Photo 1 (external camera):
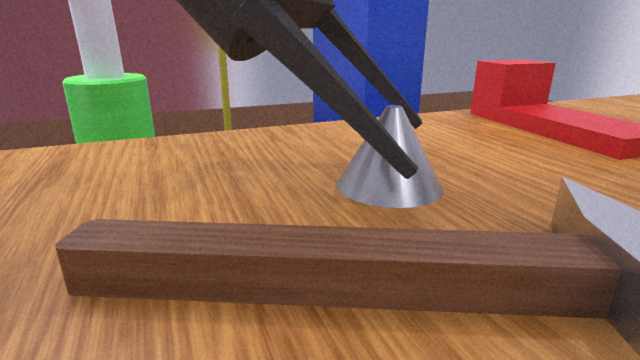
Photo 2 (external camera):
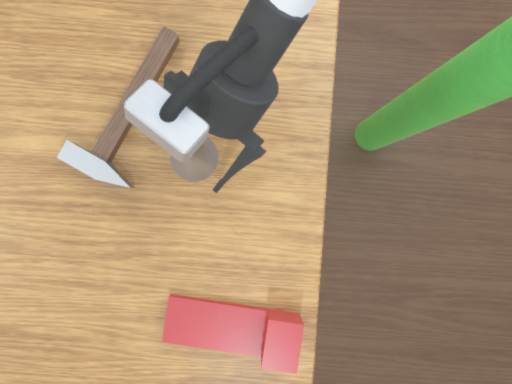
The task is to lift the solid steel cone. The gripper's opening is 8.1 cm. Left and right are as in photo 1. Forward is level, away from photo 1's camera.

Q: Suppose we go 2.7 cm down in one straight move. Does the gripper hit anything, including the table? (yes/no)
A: yes
